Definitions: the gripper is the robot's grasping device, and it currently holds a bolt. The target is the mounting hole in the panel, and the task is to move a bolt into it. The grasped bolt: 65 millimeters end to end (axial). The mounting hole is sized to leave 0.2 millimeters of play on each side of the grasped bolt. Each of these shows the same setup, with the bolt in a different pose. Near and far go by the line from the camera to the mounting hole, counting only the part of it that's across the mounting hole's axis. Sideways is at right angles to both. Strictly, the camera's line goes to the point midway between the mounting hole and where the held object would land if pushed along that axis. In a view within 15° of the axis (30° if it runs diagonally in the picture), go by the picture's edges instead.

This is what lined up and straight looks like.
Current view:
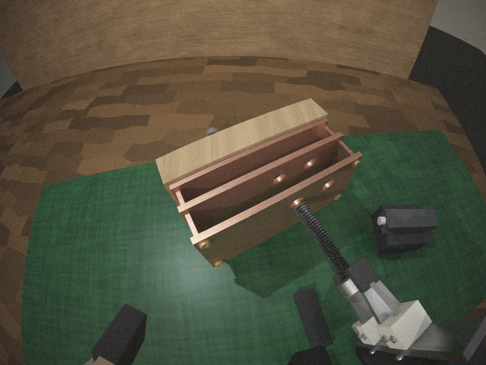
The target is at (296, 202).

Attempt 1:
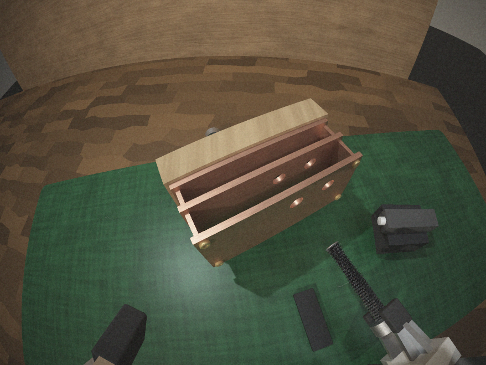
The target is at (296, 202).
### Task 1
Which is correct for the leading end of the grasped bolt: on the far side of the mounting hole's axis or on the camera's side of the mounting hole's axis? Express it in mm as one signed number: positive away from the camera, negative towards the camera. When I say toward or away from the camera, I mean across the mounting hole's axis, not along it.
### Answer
0.8
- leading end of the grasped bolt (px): (331, 245)
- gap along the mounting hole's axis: 35.8 mm

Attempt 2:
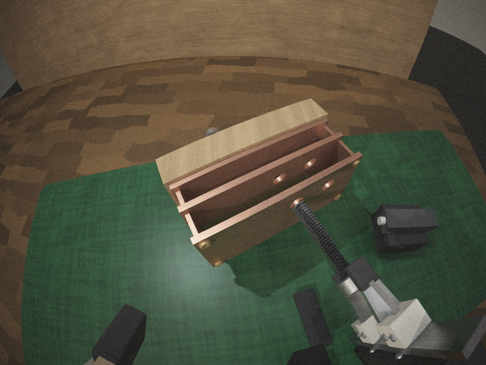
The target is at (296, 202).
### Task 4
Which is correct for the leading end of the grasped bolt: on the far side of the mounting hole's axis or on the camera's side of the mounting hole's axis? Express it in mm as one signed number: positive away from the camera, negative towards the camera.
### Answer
0.0
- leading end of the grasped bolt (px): (298, 205)
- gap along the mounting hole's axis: 2.2 mm

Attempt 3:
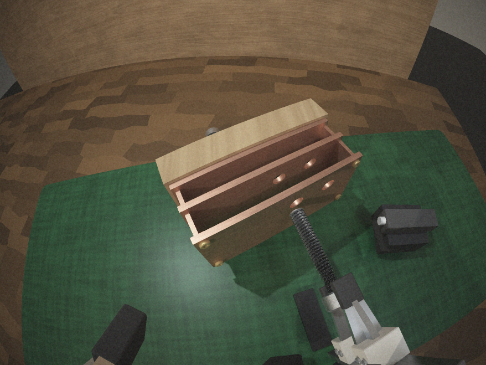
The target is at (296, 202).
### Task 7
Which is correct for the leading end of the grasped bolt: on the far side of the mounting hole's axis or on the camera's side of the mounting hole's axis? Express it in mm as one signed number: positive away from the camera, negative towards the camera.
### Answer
-1.4
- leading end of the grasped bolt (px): (296, 211)
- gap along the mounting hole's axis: 5.2 mm

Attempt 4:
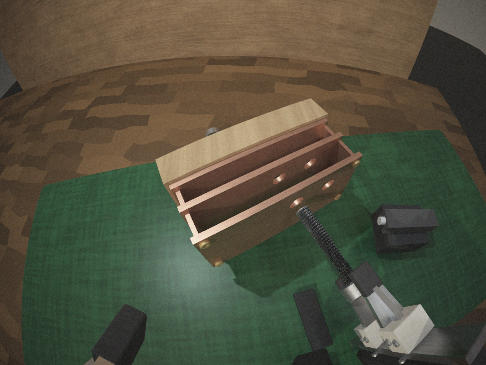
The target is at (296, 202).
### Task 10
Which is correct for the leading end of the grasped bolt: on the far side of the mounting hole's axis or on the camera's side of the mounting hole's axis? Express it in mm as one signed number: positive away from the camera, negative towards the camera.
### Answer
0.0
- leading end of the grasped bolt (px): (301, 209)
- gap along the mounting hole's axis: 6.1 mm

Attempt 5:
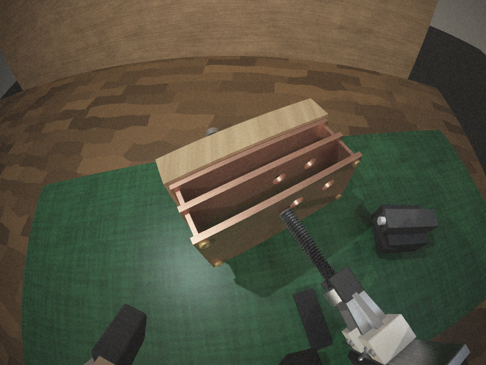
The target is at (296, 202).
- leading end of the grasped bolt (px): (285, 212)
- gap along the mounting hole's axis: 1.9 mm

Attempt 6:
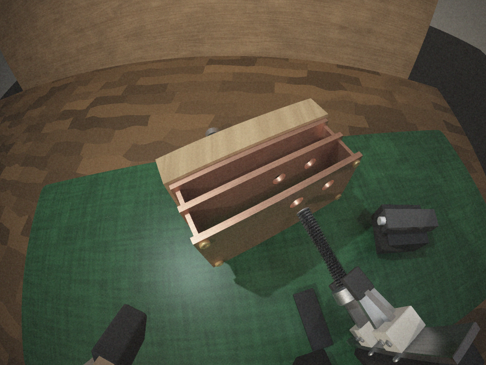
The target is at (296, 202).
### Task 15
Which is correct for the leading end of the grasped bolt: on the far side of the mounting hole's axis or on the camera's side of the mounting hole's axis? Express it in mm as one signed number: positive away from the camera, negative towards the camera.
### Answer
1.5
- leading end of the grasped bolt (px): (302, 210)
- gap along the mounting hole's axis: 6.3 mm
